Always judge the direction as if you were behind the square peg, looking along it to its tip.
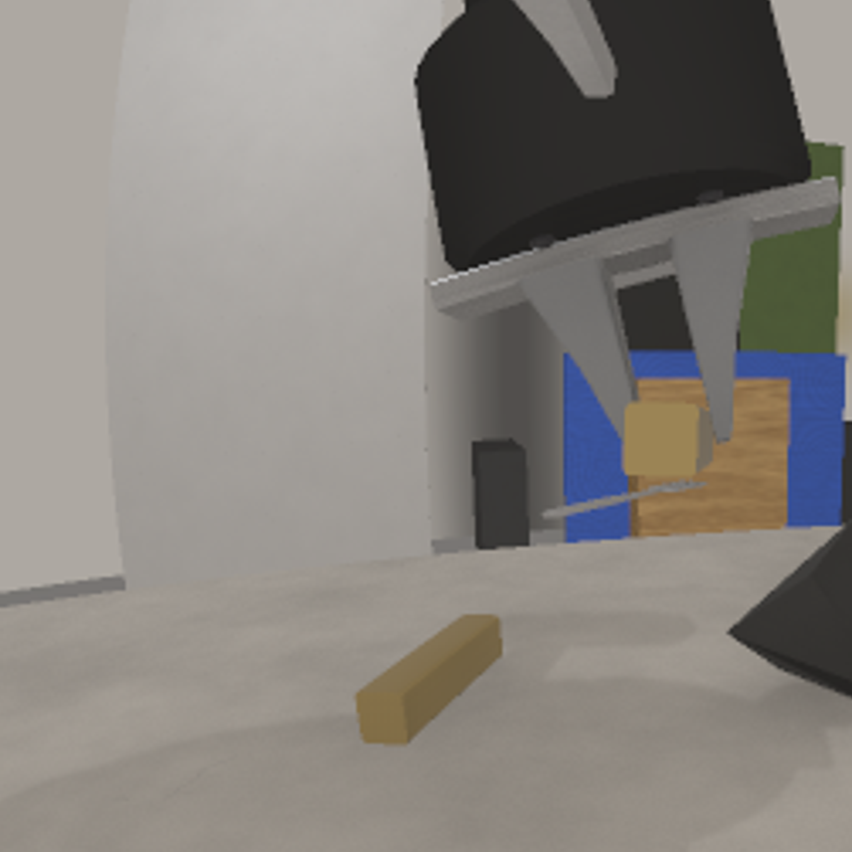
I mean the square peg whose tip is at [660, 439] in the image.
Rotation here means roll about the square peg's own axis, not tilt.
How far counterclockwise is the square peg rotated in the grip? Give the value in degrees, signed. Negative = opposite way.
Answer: 16
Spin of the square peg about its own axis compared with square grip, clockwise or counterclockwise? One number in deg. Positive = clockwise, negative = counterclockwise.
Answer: -16
